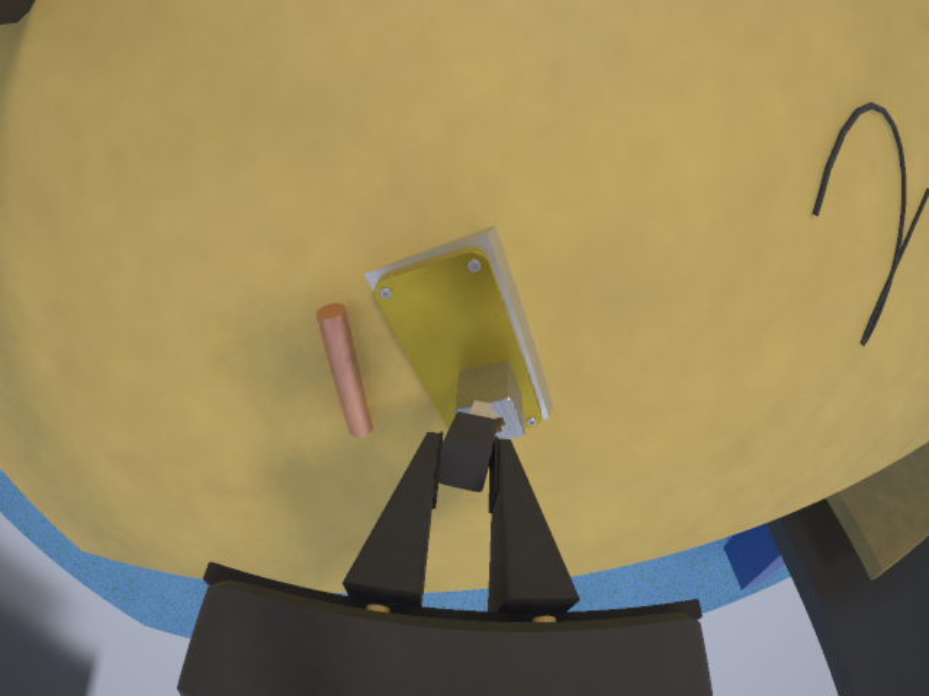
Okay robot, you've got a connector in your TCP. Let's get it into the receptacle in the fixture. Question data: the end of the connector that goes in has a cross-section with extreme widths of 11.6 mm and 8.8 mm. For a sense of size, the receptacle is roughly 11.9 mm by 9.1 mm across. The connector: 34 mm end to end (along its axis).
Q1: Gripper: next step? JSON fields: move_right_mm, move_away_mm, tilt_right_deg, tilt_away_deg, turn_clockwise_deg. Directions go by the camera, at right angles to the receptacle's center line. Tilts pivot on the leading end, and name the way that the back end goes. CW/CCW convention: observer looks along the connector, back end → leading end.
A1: {"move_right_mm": 3.8, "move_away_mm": 14.4, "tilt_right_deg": 8, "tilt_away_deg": 20, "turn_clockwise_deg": -25}
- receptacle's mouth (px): (491, 423)
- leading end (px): (481, 415)
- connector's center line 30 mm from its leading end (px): (465, 460)
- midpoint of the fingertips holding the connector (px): (467, 447)
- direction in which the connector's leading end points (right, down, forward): [0.19, -0.30, 0.93]
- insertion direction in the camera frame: [0.05, -0.61, 0.79]
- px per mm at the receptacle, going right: 2.5
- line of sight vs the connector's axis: 28°
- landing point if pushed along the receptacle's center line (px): (481, 398)
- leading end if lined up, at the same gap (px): (490, 440)
